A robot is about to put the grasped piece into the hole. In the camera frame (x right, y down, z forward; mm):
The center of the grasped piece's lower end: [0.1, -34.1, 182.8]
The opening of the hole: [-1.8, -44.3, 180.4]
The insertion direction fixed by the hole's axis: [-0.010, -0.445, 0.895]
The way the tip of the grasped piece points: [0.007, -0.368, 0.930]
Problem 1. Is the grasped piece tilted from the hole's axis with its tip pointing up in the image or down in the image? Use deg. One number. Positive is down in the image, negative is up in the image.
5
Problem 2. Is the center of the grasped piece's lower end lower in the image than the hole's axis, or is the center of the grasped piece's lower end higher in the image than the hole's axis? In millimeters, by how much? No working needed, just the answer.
Lower, 10.2 mm
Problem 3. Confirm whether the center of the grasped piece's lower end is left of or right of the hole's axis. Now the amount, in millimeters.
Right, 1.9 mm
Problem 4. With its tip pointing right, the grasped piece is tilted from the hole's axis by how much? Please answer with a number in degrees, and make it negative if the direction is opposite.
1
